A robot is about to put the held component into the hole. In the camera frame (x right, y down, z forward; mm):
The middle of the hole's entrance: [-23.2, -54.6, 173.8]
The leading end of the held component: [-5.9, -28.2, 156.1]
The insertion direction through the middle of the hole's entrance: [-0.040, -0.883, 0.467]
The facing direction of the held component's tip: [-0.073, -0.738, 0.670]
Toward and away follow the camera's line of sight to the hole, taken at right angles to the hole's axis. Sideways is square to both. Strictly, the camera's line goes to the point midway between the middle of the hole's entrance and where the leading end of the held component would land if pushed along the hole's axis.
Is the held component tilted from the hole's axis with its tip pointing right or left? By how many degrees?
left, 1 deg
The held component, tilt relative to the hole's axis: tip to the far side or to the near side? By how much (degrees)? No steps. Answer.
far side, 14 deg
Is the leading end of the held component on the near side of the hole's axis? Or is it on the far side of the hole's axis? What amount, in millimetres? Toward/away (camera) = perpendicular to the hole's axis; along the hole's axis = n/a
near side, 4.5 mm
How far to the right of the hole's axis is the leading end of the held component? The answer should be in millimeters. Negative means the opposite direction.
15.7
